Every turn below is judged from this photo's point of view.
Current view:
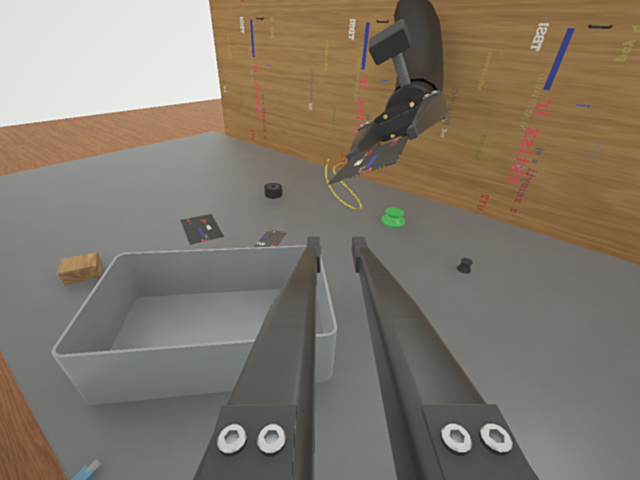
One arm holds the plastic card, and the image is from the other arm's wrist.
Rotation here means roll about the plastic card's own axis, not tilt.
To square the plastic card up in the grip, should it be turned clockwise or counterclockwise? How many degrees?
counterclockwise, 3 degrees
